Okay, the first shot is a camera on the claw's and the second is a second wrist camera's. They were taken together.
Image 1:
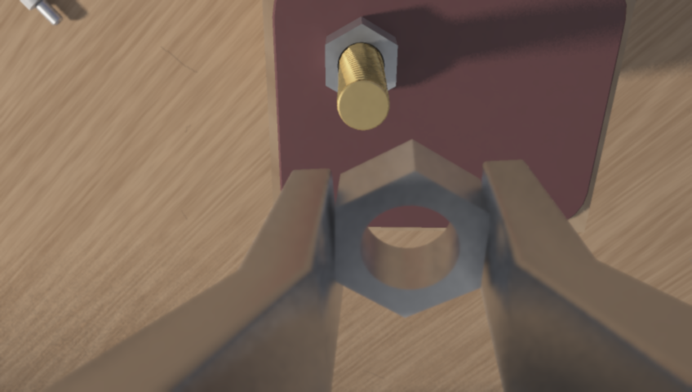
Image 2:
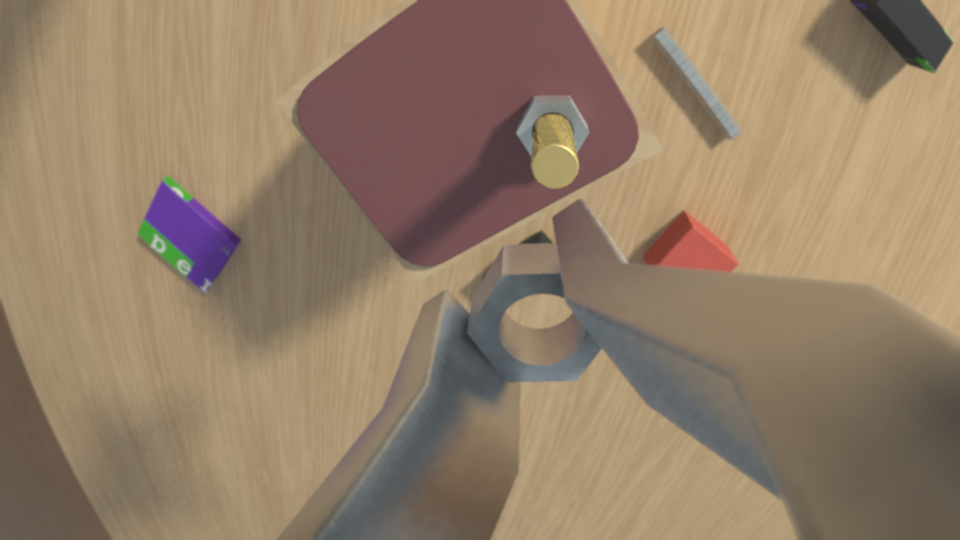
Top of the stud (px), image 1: (363, 106)
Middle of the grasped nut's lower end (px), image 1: (407, 210)
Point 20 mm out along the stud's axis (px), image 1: (366, 149)
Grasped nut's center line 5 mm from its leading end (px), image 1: (408, 232)
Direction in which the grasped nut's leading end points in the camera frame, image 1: [0.06, -0.46, 0.88]
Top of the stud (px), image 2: (555, 167)
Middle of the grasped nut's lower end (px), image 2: (539, 296)
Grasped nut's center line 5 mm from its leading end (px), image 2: (541, 316)
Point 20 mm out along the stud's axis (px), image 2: (557, 204)
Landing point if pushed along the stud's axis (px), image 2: (542, 184)
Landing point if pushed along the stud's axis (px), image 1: (387, 96)

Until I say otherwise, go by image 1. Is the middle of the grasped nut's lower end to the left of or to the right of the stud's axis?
Right

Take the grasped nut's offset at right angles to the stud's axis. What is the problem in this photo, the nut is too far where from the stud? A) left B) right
B

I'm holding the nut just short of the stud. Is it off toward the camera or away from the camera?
It's off toward the camera.

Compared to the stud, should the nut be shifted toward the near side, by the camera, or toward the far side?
Toward the far side, 1.3 mm.

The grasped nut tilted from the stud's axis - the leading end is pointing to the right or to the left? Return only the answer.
Right

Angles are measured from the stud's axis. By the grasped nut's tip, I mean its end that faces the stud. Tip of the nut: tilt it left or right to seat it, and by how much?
Left by 3°

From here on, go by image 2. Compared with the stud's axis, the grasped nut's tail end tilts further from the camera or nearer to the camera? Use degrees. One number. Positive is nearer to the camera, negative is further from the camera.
2
